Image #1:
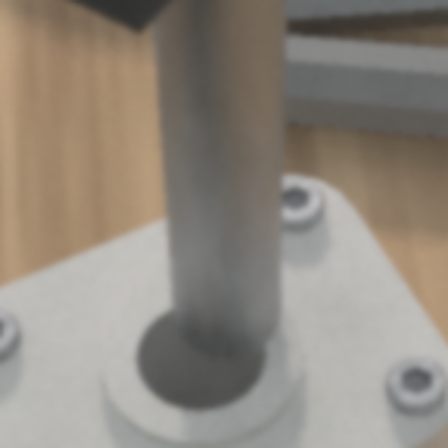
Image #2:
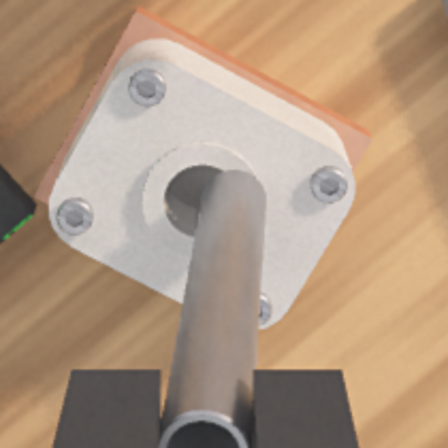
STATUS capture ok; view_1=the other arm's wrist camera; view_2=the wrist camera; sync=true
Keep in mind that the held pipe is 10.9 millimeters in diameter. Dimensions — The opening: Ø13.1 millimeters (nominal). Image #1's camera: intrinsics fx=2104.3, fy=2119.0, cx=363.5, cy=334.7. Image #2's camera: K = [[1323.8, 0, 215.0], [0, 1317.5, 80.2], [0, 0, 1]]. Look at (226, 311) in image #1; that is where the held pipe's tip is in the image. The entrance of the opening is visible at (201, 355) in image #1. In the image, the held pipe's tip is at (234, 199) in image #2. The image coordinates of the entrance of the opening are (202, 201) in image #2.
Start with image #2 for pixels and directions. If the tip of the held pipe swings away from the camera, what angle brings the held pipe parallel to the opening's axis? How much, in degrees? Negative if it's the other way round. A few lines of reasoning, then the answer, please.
Tip at (234, 199)
50 mm back along its center line: (216, 346)
If it were straight, that would be at (241, 320)
The difference has a component of 27.2 px further from the camera
At about 7.02 px/mm, that's 27.2 / 7.02 = 3.9 mm
Its back end leans asin(3.9 / 50) = 4° that way, so its tip points nearer to the camera
Answer: 4
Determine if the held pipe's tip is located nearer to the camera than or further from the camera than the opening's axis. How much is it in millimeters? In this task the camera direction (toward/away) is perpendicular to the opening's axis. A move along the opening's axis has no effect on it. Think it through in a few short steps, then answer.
Image #2: tip at (234, 199), opening at (202, 201)
Image #1: tip at (226, 311), opening at (201, 355)
Let g be the gap along the axis, d the offset away from image #2's camera, and s the offset to the right in image #2
s ≈ 5.4 mm
In image #2 it looks -0.4 mm out along the axis: 0.32 g + 0.95 d - 0.04 s = -0.4
In image #1 it looks 4.2 mm out along the axis: 0.56 g - 0.51 d + 0.66 s = 4.2
Solving: g = 0.7 mm, d = -0.4 mm
Answer: 0.4 mm nearer
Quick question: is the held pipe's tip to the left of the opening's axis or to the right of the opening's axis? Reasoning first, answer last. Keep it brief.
Tip at (234, 199), opening at (202, 201)
Gap along the axis ≈ 0.7 mm
Pushed straight in, it lands at (234, 198)
Its miss has a component of 32.2 px to the right
Scale that way ≈ 5.93 px/mm
Offset = 32.2 / 5.93 = 5.4 mm
Answer: right
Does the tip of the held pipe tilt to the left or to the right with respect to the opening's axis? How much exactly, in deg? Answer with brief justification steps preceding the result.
Tip at (234, 199)
50 mm back along its center line: (216, 346)
If it were straight, that would be at (241, 320)
The difference has a component of 25.4 px to the left
At about 7.59 px/mm, that's 25.4 / 7.59 = 3.3 mm
Its back end leans asin(3.3 / 50) = 4° that way, so its tip points to the right
Answer: 4° right
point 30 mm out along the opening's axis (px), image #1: (183, 165)
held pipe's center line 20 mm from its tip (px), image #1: (224, 204)
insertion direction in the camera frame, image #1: [-0.01, 0.56, 0.83]
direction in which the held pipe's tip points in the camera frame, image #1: [-0.04, 0.48, 0.88]
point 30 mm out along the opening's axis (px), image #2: (201, 266)
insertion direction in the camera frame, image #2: [0.00, -0.23, 0.97]
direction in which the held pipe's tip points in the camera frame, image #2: [0.06, -0.30, 0.95]
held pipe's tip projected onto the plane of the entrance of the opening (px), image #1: (227, 315)
